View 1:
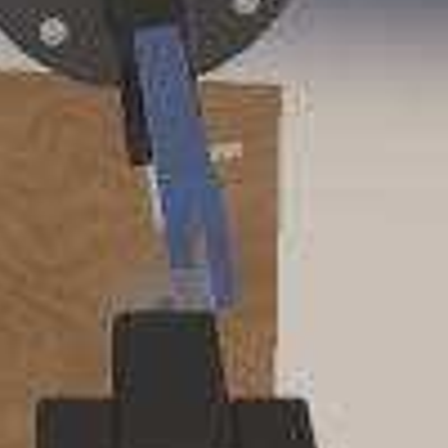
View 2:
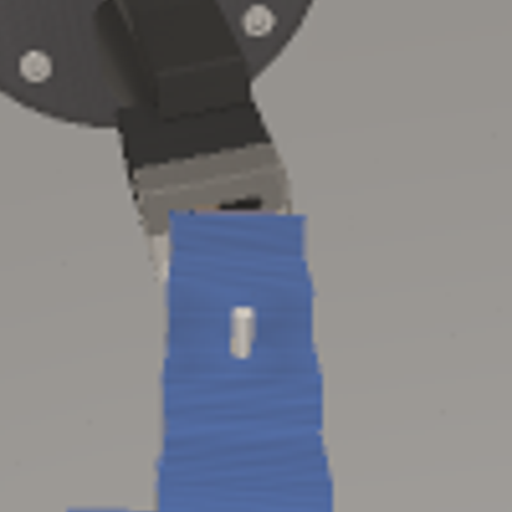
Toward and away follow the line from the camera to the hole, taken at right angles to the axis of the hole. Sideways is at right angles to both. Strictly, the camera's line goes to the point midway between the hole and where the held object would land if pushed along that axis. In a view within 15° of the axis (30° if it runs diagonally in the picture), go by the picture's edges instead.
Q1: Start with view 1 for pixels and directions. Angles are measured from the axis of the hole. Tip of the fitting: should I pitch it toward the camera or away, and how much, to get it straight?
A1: Away, 10°
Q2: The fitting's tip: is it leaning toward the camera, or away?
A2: toward
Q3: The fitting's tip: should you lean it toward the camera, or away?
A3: away
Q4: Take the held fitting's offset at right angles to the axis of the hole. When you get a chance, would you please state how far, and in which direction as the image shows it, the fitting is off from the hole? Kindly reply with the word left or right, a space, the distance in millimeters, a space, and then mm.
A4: right 4.8 mm
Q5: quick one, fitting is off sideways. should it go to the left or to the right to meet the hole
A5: to the left
